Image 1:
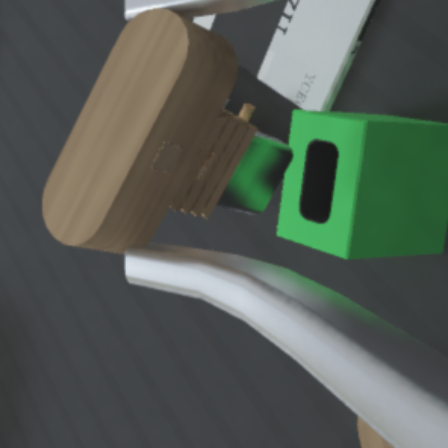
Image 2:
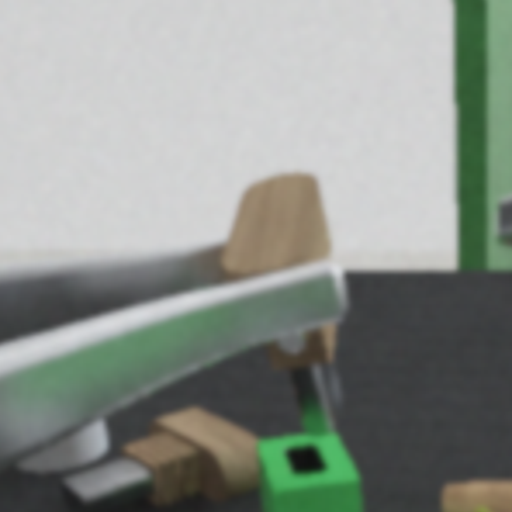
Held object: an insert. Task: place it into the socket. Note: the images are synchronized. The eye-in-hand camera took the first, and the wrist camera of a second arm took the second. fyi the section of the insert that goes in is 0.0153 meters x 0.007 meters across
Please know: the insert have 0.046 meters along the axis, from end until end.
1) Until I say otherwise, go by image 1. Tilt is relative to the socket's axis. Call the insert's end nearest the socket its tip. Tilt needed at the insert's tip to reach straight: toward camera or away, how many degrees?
Toward, 12°
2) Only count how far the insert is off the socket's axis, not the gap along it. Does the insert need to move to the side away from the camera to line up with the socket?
No
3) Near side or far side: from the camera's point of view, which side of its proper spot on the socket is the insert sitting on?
Far side
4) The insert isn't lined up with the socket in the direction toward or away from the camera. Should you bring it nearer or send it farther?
Nearer
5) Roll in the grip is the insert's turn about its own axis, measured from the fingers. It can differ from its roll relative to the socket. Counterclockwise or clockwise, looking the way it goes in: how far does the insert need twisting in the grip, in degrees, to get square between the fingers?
counterclockwise, 26 degrees
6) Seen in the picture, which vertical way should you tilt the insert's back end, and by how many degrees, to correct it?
Down, 10°
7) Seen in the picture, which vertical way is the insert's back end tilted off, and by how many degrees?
Up, 10°
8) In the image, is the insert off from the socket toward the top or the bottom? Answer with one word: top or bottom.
top
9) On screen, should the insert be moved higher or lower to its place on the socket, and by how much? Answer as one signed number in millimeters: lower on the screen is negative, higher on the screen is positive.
-0.8 mm
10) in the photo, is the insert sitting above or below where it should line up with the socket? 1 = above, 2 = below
1
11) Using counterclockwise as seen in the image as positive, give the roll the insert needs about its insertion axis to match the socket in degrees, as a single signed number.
17
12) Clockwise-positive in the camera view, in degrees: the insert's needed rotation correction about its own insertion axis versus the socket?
-17°
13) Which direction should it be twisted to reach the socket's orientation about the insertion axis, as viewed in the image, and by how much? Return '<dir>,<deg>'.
counterclockwise,17
